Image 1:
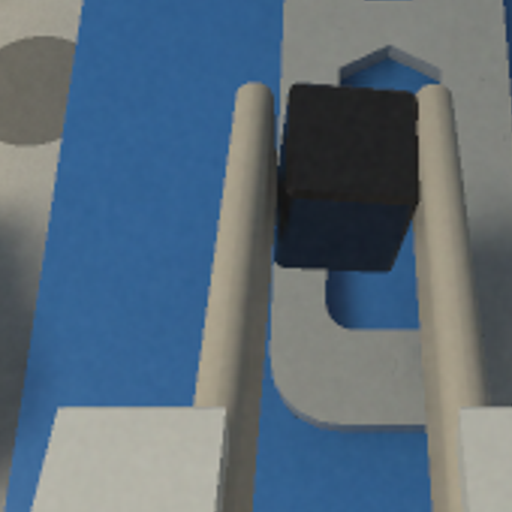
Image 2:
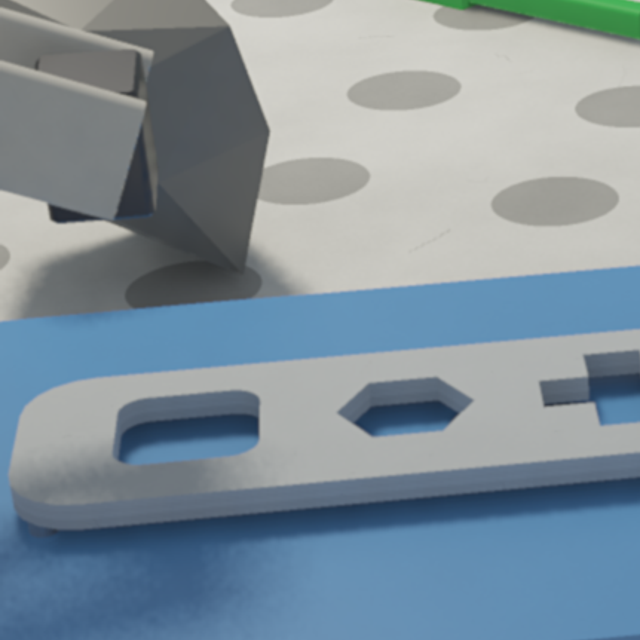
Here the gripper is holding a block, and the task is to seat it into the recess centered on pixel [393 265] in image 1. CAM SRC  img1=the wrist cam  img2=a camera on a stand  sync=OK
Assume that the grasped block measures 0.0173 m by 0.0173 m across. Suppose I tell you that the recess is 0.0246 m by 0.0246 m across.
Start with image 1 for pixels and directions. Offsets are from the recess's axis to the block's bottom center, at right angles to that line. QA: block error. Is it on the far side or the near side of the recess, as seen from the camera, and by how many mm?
Near side, 10.0 mm
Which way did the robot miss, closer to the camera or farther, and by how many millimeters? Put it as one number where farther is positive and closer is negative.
-10.0 mm
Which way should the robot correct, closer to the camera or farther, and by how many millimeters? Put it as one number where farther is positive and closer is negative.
+10.0 mm
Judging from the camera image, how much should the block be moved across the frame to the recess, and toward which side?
10.1 mm toward the right
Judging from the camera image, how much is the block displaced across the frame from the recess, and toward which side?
10.1 mm toward the left
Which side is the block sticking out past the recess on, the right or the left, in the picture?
left
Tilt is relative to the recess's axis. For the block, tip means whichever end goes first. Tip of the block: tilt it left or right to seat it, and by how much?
Right by 7°
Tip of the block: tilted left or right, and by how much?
Left by 7°
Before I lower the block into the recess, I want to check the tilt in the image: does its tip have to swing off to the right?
Yes
